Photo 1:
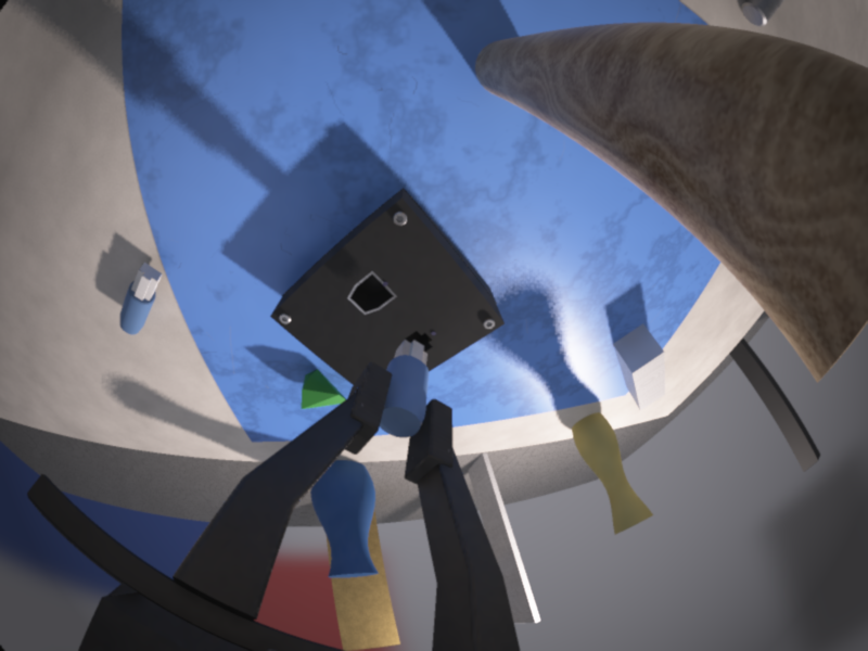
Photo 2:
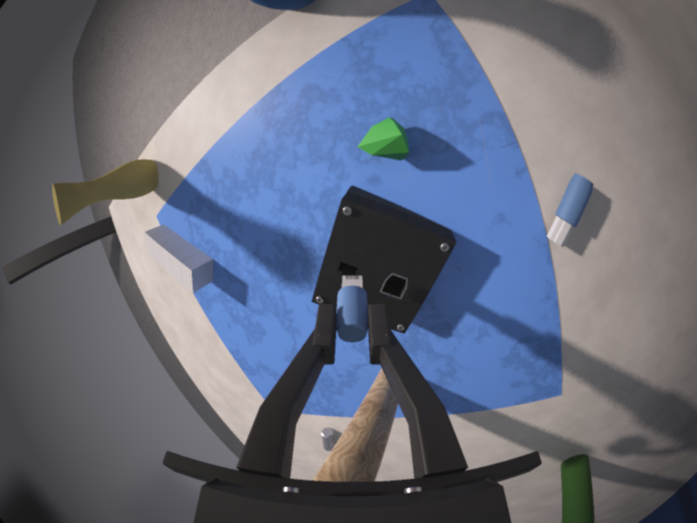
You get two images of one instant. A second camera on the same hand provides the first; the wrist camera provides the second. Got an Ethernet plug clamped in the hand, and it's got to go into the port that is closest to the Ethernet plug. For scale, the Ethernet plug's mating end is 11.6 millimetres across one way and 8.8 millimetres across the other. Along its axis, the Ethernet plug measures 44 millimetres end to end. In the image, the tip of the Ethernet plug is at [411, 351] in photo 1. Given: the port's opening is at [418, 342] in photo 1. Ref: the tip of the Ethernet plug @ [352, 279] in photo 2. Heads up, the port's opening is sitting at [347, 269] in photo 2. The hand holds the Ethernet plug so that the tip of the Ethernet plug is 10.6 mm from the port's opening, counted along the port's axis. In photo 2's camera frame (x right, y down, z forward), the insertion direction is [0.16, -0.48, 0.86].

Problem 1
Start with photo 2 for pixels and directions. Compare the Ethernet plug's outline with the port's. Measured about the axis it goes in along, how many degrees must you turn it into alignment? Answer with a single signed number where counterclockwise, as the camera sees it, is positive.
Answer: -17 degrees
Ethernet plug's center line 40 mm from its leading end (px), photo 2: [352, 327]
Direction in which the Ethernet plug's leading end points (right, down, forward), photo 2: [0.00, -0.53, 0.85]
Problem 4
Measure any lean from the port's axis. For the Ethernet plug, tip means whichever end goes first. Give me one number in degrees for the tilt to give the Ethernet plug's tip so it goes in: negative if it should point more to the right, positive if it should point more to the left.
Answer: -10°
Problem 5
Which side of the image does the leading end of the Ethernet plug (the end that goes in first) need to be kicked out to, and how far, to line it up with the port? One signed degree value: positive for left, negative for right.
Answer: -10°
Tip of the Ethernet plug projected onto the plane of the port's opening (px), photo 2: [355, 271]
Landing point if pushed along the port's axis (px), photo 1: [411, 337]
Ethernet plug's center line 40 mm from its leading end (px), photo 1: [400, 414]
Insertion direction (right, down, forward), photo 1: [-0.08, -0.56, 0.82]
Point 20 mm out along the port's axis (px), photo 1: [420, 372]
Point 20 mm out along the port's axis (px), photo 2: [341, 286]
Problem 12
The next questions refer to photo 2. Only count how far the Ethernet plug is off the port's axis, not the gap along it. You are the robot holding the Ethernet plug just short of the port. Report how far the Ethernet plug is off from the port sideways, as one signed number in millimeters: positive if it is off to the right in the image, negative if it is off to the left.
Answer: +4.7 mm
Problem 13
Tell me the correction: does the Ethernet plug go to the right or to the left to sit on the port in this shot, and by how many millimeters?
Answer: To the left, 4.7 millimeters
